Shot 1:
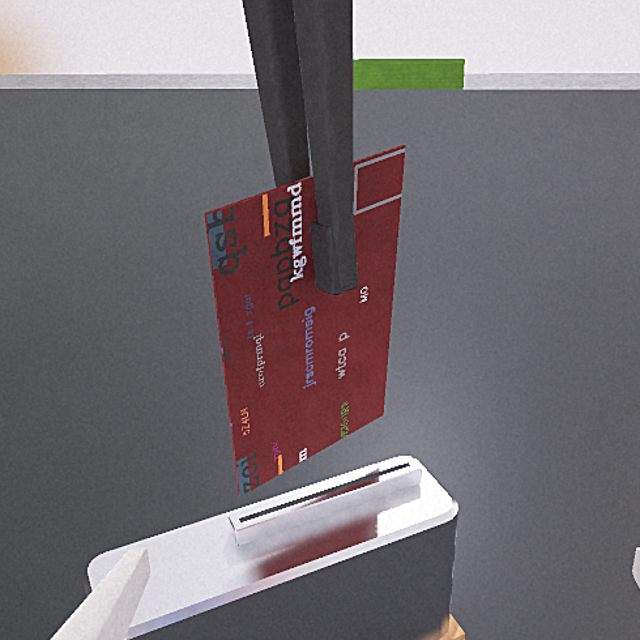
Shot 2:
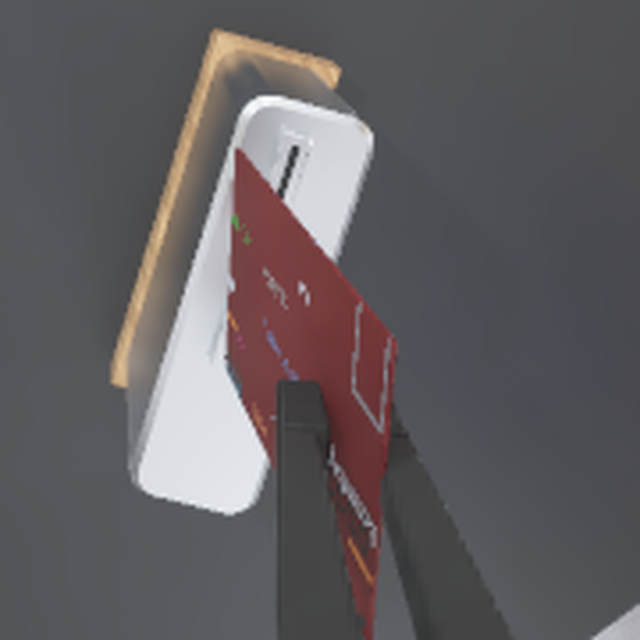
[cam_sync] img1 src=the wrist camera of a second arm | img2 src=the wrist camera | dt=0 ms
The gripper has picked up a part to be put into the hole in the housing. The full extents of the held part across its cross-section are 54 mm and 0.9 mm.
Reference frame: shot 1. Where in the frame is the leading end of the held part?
(315,453)

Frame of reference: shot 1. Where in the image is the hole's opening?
(328,491)

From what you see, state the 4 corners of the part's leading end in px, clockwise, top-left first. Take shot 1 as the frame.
(242,493), (378,415), (380,417), (244,495)

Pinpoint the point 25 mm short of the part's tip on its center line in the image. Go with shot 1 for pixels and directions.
(314,389)

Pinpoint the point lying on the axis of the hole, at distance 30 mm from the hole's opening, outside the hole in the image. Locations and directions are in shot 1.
(322,408)

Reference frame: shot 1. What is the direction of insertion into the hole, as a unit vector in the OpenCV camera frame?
[0.03, 0.79, 0.61]

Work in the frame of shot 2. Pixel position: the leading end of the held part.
(231,259)

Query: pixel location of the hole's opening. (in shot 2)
(261,254)

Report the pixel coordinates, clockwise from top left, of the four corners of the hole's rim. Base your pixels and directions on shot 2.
(291,146), (300,148), (232,358), (224,356)

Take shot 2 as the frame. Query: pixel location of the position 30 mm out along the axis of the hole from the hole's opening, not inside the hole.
(283,310)

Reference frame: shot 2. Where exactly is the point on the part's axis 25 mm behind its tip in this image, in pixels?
(263,311)

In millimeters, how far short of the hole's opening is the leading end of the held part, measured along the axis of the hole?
8.4 mm

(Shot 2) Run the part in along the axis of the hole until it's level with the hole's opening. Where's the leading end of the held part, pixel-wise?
(227,245)

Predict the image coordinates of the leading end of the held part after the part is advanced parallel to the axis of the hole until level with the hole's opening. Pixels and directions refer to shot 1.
(316,474)

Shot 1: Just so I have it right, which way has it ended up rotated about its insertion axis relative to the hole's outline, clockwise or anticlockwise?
Anticlockwise

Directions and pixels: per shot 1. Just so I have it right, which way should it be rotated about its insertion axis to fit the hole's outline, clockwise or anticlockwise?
Clockwise

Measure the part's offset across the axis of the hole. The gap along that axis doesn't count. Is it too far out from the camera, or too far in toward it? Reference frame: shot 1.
Too far out from the camera, 7.9 mm.

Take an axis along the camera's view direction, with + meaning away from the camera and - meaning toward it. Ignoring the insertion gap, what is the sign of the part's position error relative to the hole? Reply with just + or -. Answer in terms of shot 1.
+

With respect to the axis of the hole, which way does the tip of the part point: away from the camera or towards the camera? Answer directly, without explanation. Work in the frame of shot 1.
Away

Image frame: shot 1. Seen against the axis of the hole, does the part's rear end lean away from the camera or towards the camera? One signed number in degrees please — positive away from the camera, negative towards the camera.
-8
